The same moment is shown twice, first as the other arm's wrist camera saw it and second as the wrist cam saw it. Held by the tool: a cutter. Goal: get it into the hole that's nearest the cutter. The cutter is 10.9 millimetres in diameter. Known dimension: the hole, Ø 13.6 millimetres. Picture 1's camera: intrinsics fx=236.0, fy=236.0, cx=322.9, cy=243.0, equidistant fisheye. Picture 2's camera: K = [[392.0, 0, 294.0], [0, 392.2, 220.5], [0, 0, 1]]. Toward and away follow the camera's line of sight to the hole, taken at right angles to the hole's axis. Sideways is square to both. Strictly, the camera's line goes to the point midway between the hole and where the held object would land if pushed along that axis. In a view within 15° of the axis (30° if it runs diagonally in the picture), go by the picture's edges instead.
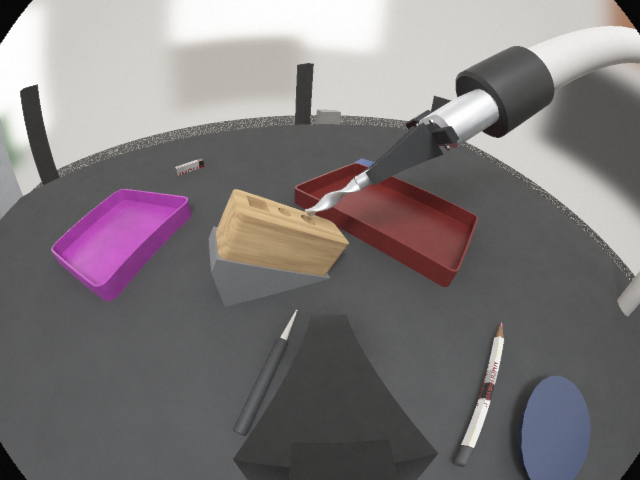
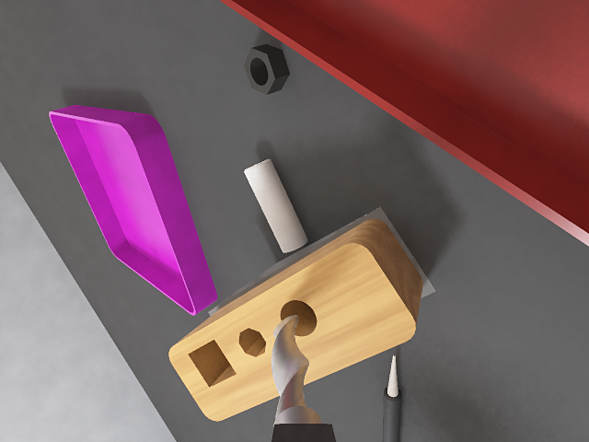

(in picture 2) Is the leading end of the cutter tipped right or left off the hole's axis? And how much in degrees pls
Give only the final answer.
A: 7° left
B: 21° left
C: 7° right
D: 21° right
B
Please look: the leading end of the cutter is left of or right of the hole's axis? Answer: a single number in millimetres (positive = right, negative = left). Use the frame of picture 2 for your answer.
-2
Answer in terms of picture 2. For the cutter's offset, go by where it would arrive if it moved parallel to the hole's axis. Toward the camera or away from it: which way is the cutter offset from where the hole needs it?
Away
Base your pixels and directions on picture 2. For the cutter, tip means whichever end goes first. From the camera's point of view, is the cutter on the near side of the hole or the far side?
The far side.
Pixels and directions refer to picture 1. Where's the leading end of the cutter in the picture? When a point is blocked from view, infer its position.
[308, 213]
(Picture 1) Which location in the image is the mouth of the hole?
[308, 219]
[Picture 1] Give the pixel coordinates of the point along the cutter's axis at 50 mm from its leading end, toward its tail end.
[363, 180]
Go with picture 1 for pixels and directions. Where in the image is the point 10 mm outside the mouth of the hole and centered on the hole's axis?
[314, 209]
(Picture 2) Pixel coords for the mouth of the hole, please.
[298, 318]
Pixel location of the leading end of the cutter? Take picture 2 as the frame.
[286, 326]
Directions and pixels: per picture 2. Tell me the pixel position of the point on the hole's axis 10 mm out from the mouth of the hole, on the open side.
[287, 332]
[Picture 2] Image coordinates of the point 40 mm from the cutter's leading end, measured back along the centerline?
[295, 408]
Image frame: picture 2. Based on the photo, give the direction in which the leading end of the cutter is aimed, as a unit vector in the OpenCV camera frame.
[-0.08, -0.24, 0.97]
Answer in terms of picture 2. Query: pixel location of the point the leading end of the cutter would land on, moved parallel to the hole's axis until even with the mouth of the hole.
[291, 319]
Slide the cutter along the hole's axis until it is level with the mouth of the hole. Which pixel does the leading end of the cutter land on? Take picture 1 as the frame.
[305, 218]
